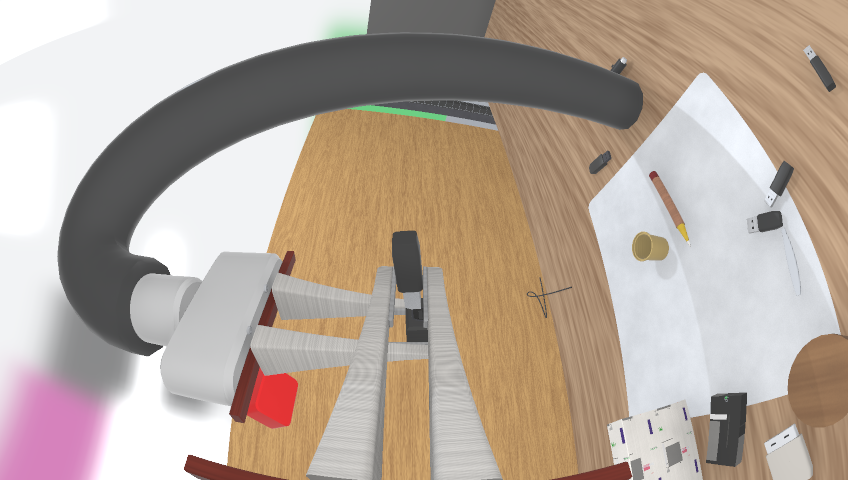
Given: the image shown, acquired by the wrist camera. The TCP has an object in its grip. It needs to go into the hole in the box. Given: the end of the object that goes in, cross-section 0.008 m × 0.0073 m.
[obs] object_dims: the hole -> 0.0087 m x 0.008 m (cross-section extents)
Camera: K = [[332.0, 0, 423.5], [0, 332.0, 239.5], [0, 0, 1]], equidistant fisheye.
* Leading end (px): [413, 303]
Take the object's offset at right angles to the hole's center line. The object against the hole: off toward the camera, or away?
toward the camera
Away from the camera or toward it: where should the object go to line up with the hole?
Away from it
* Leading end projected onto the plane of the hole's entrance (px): [413, 334]
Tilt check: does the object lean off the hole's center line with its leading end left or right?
Right
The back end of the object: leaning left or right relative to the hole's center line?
Left
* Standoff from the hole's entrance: 23.3 mm
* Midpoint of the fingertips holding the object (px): [409, 269]
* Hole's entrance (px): [420, 314]
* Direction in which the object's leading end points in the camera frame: [0.07, 0.81, 0.58]
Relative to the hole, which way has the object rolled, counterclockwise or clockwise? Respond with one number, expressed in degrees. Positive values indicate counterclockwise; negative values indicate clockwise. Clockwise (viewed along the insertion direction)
-3.4
